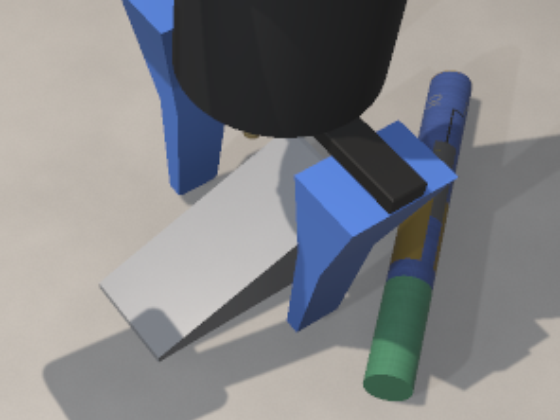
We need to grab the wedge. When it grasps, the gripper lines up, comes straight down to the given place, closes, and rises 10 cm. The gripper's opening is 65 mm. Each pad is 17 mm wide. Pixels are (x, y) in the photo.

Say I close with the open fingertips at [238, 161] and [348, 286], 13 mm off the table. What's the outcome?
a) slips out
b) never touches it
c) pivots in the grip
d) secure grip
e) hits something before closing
d
